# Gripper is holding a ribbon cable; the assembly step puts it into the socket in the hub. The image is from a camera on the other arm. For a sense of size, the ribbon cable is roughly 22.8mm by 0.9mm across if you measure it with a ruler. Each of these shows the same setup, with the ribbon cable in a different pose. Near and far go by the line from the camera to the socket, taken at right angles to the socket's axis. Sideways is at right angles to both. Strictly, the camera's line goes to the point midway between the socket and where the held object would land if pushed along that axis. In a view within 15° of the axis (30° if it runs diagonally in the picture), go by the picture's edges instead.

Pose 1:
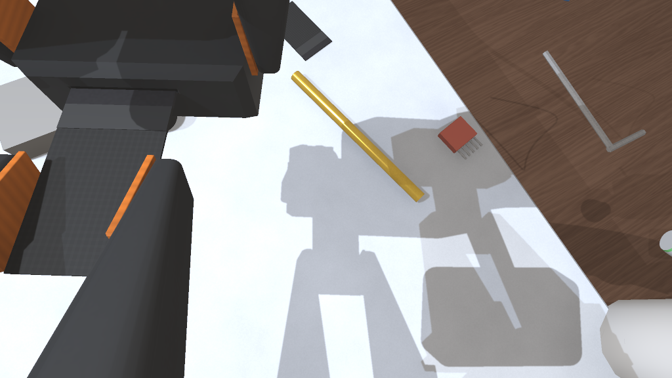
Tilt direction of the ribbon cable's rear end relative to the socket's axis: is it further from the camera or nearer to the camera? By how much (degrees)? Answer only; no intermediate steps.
0.0°
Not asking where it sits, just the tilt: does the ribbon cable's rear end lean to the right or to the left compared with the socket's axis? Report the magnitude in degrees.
0.0°
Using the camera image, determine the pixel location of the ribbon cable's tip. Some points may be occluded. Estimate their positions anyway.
[124, 91]
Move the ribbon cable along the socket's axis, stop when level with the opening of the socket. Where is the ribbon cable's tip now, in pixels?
[124, 90]

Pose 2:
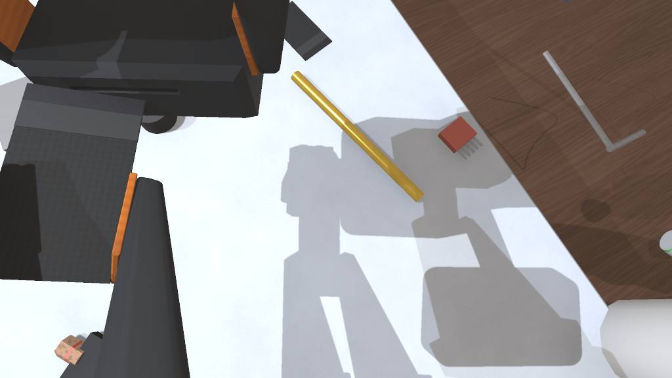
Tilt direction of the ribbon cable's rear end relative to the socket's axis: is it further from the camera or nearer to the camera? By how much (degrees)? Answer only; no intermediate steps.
further, 3.4°
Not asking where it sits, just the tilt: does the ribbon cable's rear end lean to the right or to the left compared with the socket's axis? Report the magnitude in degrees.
right, 3.7°
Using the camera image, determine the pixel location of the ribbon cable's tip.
[88, 93]
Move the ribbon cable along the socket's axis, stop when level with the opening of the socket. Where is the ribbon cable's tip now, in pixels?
[89, 90]

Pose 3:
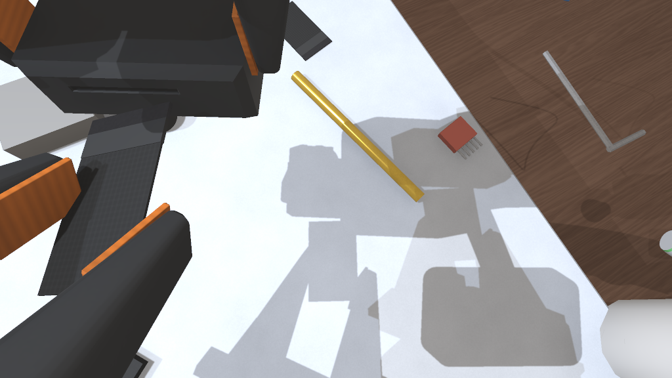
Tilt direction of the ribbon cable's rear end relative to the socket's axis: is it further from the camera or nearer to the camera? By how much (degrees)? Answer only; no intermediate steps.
0.0°
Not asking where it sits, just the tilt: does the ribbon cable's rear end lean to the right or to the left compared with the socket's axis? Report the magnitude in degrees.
right, 0.3°
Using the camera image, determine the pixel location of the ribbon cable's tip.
[131, 112]
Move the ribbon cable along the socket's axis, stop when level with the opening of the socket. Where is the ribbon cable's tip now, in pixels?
[133, 103]

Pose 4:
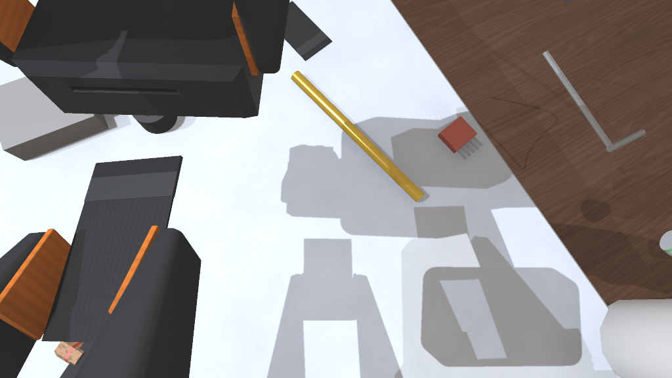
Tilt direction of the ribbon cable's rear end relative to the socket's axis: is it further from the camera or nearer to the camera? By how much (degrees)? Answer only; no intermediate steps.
0.0°
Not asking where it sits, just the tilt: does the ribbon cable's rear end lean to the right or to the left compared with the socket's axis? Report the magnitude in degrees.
0.0°
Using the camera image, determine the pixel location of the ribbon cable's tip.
[138, 160]
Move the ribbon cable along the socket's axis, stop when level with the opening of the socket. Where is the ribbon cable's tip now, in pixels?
[148, 123]

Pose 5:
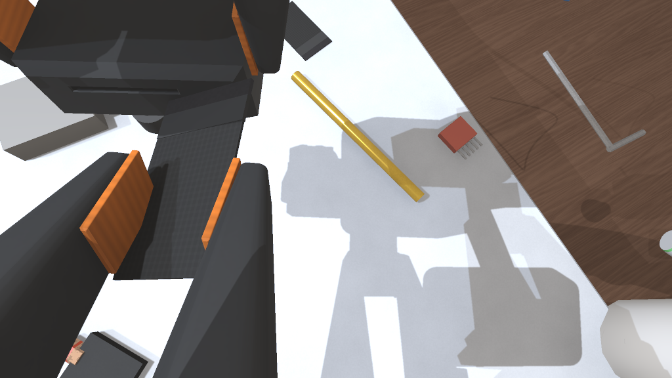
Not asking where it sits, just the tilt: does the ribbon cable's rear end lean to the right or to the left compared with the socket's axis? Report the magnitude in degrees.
left, 3.1°
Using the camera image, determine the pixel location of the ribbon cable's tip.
[209, 91]
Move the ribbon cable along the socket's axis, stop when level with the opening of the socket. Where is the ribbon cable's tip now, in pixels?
[209, 88]

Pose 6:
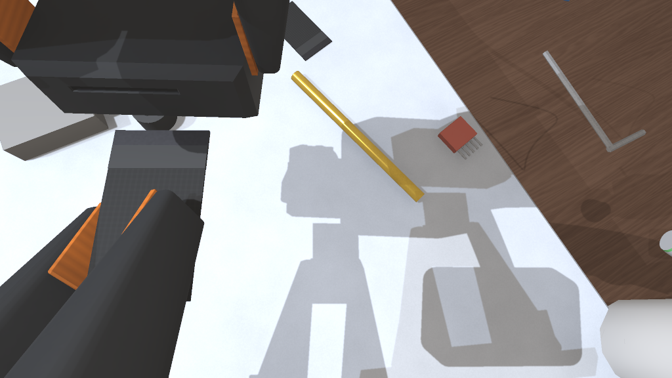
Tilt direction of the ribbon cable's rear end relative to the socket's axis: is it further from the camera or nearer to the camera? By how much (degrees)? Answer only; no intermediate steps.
further, 3.3°
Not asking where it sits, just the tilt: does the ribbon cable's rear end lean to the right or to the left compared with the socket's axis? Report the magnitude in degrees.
right, 4.0°
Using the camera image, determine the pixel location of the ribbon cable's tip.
[163, 131]
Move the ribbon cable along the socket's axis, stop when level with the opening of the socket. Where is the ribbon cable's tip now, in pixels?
[164, 124]

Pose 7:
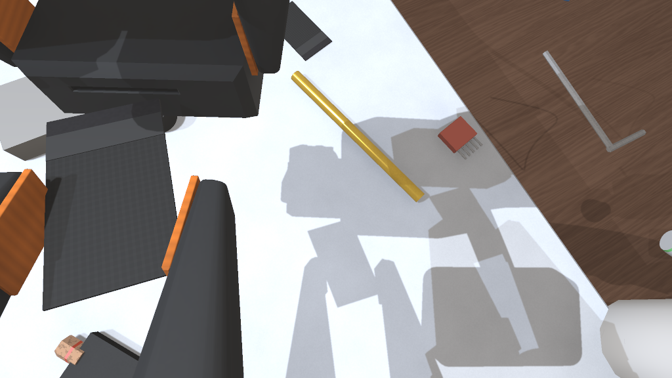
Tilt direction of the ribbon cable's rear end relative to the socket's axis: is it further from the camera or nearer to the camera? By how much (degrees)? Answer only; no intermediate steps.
nearer, 14.9°
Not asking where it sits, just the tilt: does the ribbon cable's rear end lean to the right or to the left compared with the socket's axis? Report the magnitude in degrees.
right, 13.6°
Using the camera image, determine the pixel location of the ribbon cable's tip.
[104, 111]
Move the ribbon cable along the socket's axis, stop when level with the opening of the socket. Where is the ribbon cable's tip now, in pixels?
[111, 91]

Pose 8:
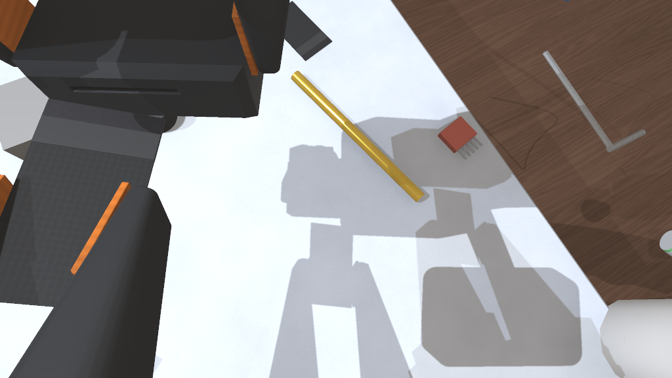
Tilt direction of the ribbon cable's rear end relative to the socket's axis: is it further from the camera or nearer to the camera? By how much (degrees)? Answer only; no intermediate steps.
further, 1.9°
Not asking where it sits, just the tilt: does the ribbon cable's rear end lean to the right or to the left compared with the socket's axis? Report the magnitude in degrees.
left, 1.0°
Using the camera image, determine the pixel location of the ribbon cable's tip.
[108, 110]
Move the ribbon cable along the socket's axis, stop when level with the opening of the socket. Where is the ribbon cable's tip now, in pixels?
[115, 89]
